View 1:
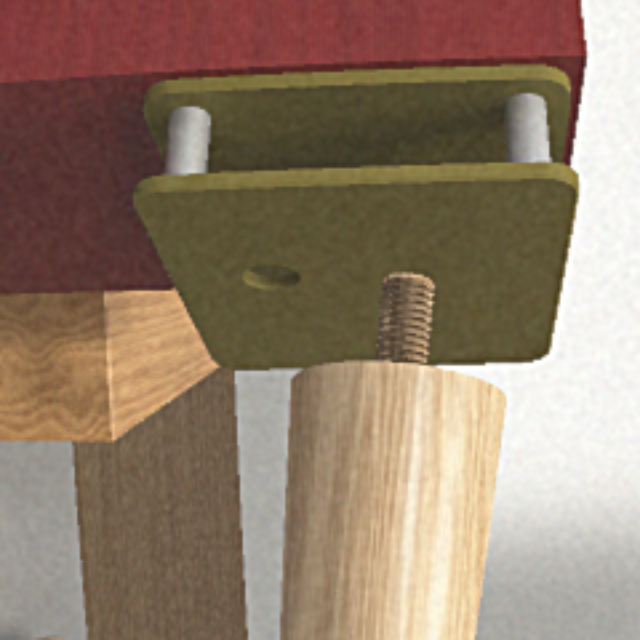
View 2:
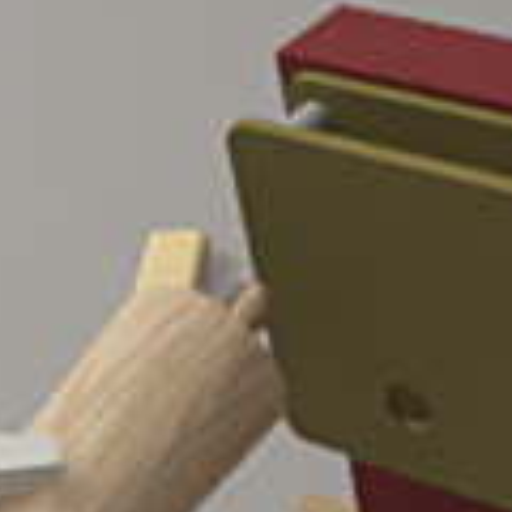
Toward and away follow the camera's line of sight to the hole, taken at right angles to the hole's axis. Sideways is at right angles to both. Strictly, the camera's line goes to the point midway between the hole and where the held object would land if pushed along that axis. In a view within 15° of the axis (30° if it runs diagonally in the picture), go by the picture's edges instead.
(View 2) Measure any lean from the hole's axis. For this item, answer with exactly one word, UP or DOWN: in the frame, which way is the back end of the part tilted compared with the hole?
DOWN

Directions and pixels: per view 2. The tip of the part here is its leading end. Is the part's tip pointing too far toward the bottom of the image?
No

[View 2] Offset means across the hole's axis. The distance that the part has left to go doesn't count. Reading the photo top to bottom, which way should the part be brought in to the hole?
Toward the bottom
